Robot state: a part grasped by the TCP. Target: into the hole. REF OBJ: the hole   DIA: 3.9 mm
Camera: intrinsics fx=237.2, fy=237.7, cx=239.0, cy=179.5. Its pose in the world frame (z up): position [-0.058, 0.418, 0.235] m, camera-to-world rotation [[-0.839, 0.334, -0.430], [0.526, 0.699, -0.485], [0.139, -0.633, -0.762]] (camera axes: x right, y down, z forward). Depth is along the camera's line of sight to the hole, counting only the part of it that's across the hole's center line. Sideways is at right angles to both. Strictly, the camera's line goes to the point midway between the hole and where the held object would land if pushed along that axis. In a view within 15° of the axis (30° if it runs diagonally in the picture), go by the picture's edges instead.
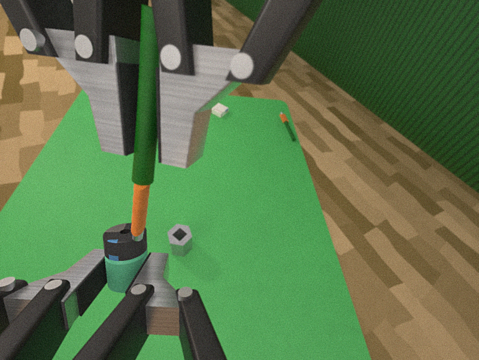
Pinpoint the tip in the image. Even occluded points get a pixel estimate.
[137, 237]
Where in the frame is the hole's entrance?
[125, 231]
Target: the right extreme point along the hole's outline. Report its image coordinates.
[130, 230]
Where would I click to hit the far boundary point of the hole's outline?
[125, 229]
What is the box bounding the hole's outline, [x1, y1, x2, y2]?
[119, 229, 130, 233]
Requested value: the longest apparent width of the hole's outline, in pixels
11 px
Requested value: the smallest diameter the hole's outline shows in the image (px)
5 px
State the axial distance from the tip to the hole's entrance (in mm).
1.3 mm
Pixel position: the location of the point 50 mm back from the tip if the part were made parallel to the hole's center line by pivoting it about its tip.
[129, 95]
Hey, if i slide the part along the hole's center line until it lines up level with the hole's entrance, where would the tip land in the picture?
[137, 240]
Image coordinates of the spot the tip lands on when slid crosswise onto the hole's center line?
[125, 228]
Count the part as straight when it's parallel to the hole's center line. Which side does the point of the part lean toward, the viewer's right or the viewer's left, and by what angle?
The viewer's left, 5°
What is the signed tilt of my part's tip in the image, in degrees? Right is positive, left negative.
-5°
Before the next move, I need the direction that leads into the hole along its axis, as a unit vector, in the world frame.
[0.26, 0.50, -0.83]
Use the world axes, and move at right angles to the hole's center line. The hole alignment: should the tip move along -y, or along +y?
-y
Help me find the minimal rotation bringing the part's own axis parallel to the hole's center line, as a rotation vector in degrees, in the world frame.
[20, -1, 6]
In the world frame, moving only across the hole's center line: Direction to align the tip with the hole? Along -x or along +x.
+x
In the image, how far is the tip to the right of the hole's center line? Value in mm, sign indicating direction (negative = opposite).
4.1
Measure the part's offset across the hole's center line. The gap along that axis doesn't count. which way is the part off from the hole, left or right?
right
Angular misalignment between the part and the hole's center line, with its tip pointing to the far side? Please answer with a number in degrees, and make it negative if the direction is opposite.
21
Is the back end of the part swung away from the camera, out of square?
No
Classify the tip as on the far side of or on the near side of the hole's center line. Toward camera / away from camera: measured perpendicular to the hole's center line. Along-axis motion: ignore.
near side
